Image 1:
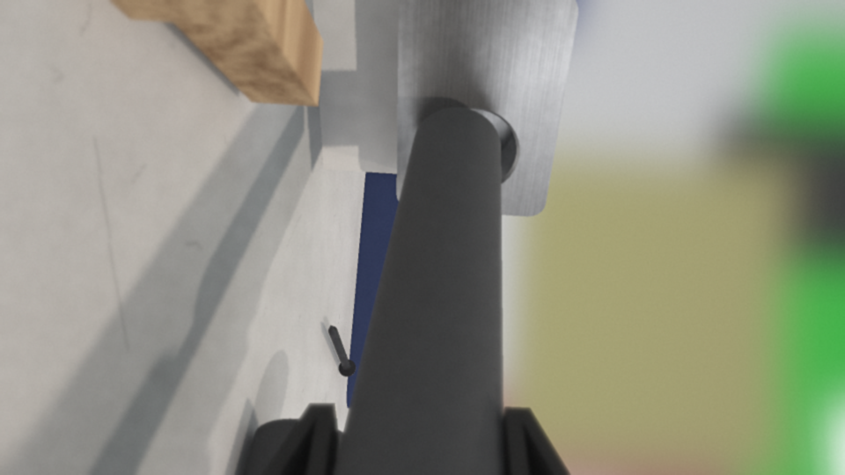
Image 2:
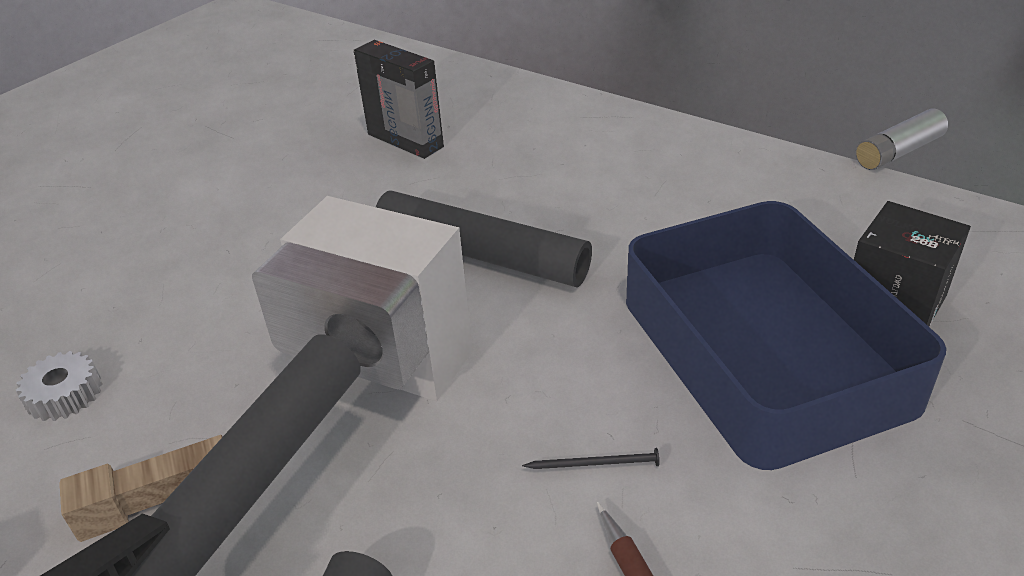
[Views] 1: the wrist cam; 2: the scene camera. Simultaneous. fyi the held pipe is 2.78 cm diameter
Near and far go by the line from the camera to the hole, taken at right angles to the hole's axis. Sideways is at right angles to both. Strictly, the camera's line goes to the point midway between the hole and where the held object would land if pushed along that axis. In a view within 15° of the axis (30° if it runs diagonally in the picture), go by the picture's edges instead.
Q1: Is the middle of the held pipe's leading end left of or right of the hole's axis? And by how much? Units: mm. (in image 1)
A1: left, 4.7 mm
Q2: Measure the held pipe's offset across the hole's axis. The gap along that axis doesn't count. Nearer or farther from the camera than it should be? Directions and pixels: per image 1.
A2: nearer
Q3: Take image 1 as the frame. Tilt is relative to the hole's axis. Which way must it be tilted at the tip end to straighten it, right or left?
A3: left
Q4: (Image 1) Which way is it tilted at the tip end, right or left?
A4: right
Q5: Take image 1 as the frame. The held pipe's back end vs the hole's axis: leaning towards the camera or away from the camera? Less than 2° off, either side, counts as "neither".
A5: neither
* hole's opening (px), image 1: (471, 152)
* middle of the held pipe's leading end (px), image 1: (456, 148)
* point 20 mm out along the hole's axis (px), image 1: (470, 183)
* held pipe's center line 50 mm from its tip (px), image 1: (446, 237)
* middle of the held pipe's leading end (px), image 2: (335, 357)
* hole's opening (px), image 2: (353, 340)
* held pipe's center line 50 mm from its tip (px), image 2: (268, 434)
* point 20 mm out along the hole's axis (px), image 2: (329, 369)
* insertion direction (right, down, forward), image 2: [0.42, -0.60, 0.68]
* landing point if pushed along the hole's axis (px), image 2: (345, 345)
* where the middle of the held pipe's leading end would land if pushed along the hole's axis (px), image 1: (457, 136)
